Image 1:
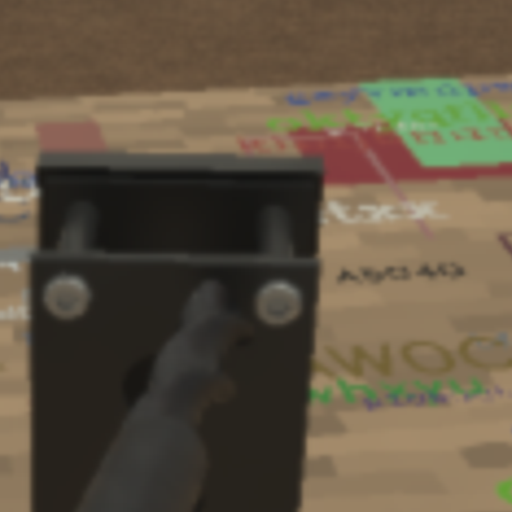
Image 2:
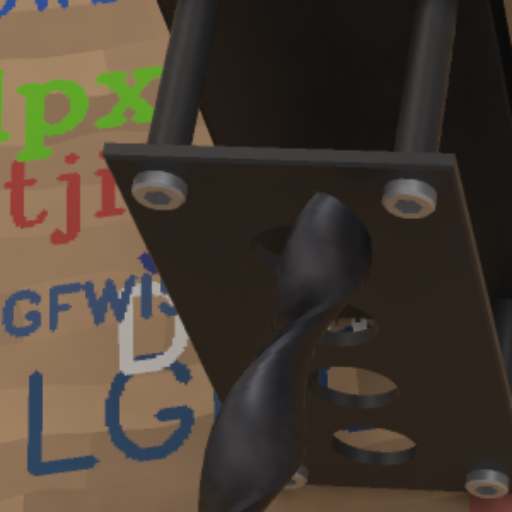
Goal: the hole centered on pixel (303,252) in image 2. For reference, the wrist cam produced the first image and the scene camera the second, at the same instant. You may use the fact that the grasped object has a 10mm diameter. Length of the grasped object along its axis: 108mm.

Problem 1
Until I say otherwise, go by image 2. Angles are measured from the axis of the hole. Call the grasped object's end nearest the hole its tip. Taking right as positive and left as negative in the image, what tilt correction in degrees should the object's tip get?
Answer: -9.2°

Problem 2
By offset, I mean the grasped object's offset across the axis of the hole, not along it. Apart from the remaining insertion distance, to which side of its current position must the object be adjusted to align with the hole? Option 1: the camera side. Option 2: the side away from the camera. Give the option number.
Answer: 2

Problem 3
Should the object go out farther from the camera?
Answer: Yes

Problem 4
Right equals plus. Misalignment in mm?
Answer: 3.7 mm

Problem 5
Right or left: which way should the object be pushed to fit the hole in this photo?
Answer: It should be pushed to the left.

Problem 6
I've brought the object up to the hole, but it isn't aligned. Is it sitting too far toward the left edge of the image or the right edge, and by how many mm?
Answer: The right edge, 3.7 mm

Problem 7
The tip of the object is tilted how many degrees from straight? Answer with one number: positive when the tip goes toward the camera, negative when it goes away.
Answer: -9.6°

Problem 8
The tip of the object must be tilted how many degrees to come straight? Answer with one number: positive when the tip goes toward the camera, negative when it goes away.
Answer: +9.6°
